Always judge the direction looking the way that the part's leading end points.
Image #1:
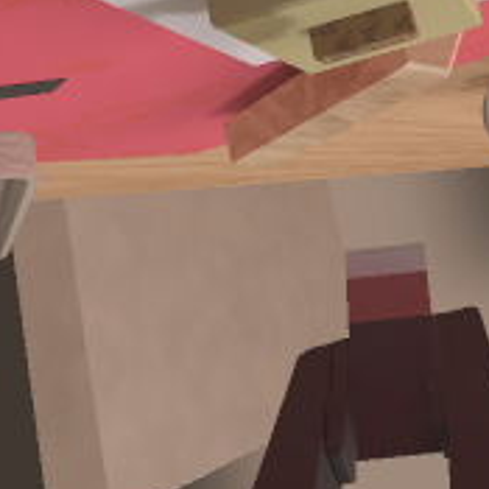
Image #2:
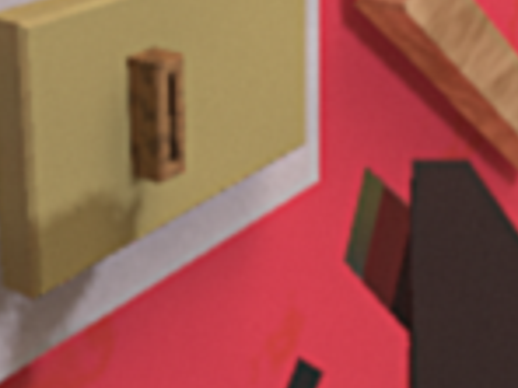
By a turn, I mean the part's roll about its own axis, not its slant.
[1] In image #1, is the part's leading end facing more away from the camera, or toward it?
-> Away
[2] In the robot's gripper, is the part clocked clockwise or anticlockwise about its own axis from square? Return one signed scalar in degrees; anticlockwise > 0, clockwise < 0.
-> -12
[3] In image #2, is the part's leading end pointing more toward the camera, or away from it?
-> Away
